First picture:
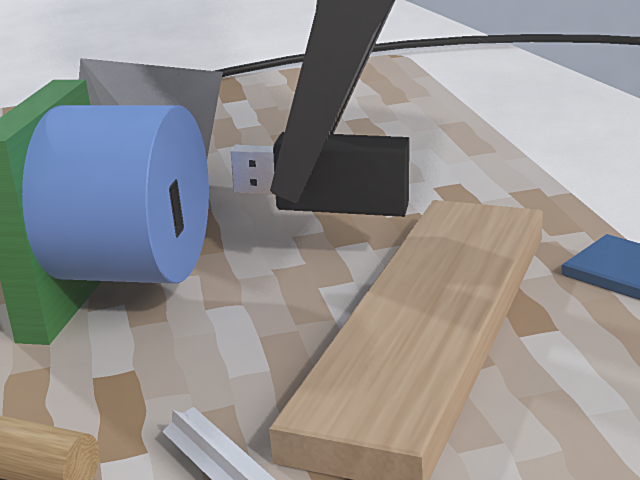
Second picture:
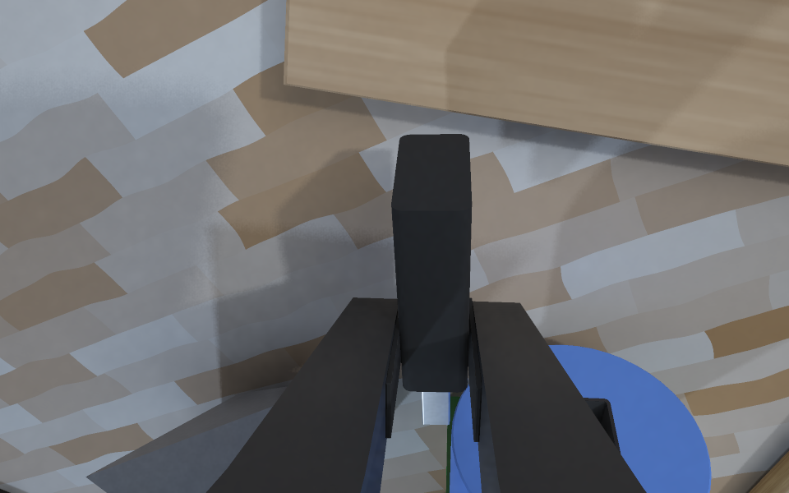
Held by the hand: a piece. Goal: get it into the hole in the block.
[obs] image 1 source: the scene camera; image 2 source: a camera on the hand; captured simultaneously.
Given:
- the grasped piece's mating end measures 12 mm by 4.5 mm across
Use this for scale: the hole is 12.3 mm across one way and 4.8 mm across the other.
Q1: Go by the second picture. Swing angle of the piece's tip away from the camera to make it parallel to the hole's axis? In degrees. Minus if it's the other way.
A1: 2

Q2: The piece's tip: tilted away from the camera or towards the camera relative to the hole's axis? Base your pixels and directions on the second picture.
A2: Towards

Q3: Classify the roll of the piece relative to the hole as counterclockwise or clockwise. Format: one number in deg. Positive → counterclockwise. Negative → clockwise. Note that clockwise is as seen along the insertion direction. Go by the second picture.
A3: 1

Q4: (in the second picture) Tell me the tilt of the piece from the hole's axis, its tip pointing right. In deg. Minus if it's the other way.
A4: 1

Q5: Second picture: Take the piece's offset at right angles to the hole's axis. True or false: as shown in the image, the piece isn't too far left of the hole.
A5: False

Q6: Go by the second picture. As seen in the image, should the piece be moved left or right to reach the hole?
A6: Right
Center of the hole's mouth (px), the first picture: [176, 208]
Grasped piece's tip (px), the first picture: [234, 168]
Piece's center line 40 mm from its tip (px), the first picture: [385, 176]
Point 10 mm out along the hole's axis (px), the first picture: [216, 209]
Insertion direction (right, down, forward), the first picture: [-0.98, -0.03, 0.22]
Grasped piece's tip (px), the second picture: [436, 396]
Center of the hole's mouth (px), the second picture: [598, 430]
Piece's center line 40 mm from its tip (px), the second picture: [433, 204]
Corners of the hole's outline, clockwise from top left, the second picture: [579, 400], [606, 401], [618, 462], [589, 461]
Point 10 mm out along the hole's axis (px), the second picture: [608, 394]
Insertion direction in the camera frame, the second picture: [0.04, 0.76, 0.65]
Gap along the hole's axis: 6.1 mm
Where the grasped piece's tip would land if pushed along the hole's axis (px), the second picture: [436, 418]
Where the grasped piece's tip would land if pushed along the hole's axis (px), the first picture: [211, 168]
